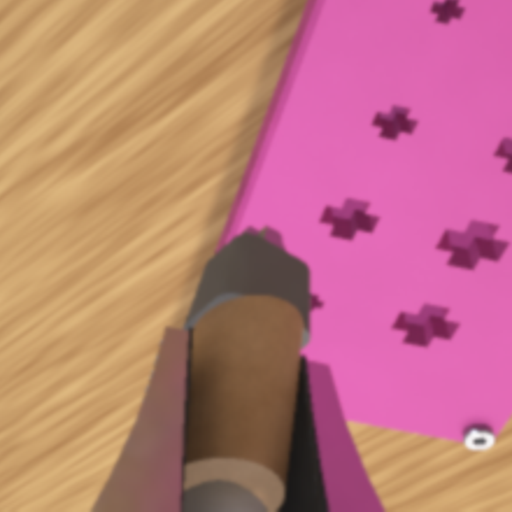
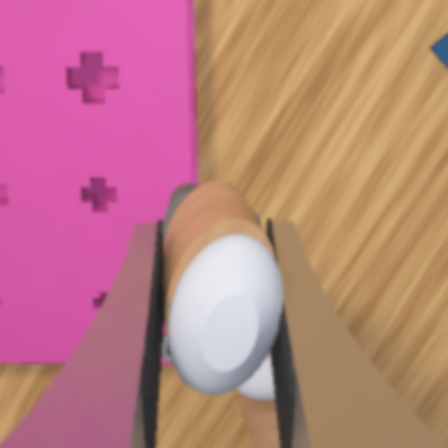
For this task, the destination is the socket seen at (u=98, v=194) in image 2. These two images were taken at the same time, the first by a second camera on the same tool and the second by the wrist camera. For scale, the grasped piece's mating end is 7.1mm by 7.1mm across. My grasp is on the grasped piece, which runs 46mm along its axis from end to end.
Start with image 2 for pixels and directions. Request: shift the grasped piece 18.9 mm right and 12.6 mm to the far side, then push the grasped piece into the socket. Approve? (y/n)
No. That move goes the wrong way. Tilt the grasped piece's rear end 5° left and 8° to the far side, pivoting on its tip. Turn it 17° counterclockwise, as seen from its rear end. Shift the grasped piece 18.9 mm left and 12.6 mm to the far side. Then slide it straight in.

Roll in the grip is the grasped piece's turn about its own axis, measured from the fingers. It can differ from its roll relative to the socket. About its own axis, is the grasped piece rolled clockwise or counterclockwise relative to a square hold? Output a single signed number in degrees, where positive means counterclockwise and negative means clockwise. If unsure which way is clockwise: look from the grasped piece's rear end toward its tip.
-17
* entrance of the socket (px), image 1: (394, 123)
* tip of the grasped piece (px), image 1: (262, 238)
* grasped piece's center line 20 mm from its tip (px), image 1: (240, 365)
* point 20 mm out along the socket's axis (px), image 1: (411, 211)
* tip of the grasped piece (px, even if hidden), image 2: (199, 216)
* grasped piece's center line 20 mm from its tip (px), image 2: (209, 255)
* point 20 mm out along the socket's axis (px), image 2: (78, 231)
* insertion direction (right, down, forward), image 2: [0.06, -0.21, 0.98]
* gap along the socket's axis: 26.4 mm
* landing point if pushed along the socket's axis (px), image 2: (205, 169)
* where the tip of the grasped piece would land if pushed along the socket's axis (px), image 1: (262, 118)

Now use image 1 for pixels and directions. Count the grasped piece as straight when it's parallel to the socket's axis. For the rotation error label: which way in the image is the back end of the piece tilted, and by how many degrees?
Left, 9°

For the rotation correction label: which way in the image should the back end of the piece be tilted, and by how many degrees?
Right, 9°
